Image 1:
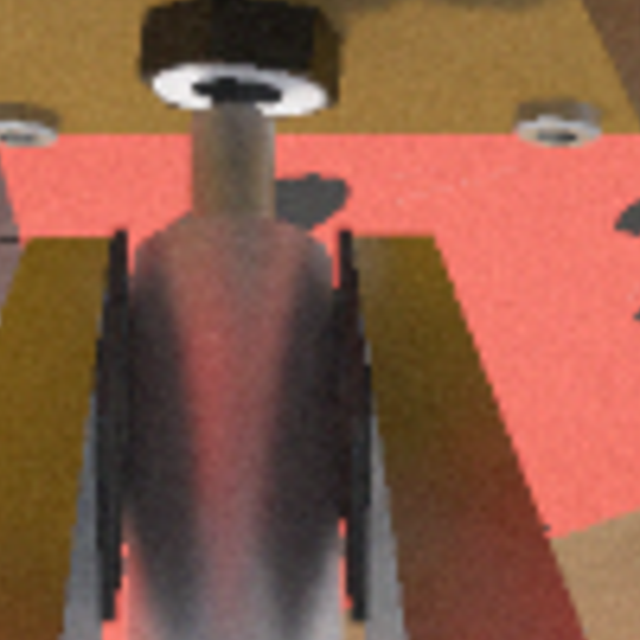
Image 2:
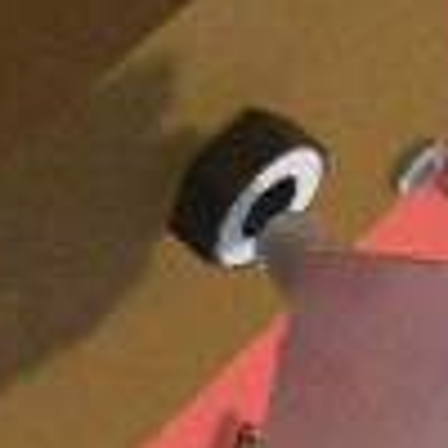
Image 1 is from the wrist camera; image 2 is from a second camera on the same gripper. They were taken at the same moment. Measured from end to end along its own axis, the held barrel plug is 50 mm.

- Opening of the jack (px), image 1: (238, 91)
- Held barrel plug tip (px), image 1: (231, 116)
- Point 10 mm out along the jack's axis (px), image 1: (224, 243)
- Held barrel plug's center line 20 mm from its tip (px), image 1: (232, 398)
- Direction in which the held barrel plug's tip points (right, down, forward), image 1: [-0.04, -0.88, 0.47]
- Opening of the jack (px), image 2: (269, 207)
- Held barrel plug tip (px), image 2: (280, 229)
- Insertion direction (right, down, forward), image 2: [-0.76, -0.60, 0.24]
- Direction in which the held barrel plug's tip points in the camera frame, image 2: [-0.56, -0.67, 0.48]
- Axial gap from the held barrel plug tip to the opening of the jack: 2 mm
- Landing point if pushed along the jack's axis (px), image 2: (262, 214)
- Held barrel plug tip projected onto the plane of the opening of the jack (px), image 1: (234, 87)

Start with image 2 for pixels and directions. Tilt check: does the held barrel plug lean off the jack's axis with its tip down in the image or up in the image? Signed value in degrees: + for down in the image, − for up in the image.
-12

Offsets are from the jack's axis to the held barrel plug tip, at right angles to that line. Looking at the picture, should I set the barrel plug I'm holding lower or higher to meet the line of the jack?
higher

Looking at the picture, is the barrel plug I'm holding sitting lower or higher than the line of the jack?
lower

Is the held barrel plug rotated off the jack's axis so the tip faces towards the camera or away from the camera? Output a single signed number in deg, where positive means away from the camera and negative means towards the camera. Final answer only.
14

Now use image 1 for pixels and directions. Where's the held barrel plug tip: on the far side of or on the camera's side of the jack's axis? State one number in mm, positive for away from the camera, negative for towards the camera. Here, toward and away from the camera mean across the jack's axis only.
-1

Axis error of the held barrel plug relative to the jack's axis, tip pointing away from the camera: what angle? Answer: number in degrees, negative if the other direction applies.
18

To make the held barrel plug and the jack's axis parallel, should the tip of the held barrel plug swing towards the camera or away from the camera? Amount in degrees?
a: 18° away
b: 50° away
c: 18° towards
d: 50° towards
c
